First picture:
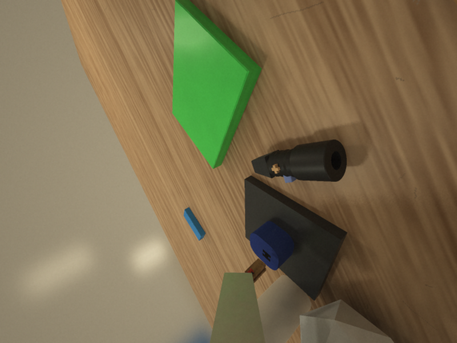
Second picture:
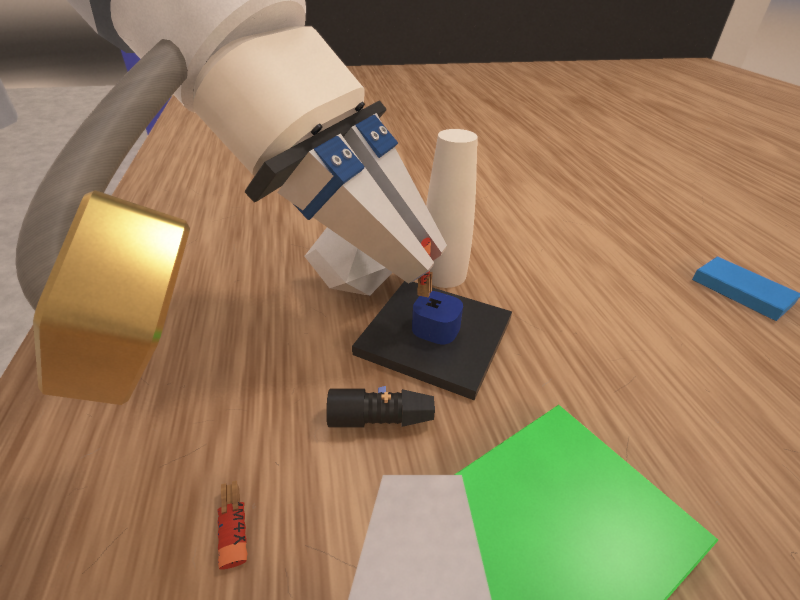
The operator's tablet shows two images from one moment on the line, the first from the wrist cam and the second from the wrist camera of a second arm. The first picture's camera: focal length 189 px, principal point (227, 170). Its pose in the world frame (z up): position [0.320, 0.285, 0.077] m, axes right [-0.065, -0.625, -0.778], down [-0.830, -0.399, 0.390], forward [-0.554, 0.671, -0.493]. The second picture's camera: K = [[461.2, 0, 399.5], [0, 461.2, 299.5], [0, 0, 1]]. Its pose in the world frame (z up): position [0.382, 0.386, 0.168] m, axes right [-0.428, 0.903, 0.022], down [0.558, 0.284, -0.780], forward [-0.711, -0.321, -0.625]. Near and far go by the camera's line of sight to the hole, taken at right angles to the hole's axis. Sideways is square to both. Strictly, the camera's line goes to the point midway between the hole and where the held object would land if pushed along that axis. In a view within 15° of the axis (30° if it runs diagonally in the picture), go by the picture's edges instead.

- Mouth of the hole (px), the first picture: (266, 255)
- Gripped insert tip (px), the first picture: (262, 264)
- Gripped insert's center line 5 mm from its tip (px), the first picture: (256, 270)
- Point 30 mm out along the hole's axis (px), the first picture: (229, 289)
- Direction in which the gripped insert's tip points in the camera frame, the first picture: [0.75, -0.41, 0.52]
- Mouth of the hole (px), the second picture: (433, 303)
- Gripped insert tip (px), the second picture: (424, 293)
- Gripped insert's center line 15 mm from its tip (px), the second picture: (425, 267)
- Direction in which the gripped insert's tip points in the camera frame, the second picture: [0.02, 0.79, 0.61]
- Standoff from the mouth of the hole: 8.0 mm
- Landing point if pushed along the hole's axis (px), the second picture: (423, 305)
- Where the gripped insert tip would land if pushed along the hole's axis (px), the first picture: (271, 255)
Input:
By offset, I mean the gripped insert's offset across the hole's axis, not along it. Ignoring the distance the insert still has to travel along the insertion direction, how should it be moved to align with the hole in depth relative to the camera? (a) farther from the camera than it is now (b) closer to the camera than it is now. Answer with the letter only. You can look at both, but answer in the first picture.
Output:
a
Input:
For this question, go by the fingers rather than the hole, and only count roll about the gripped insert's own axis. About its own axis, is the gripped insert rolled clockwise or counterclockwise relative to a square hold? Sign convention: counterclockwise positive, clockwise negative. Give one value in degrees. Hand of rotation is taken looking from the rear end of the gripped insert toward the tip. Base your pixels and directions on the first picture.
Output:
6.3
